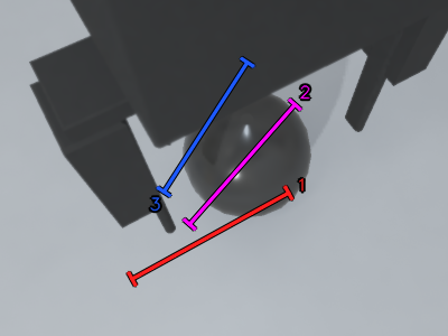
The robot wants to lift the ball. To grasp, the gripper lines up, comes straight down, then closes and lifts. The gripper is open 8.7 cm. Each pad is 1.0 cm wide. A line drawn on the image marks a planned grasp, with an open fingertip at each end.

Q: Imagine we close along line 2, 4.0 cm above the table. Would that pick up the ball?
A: Yes.
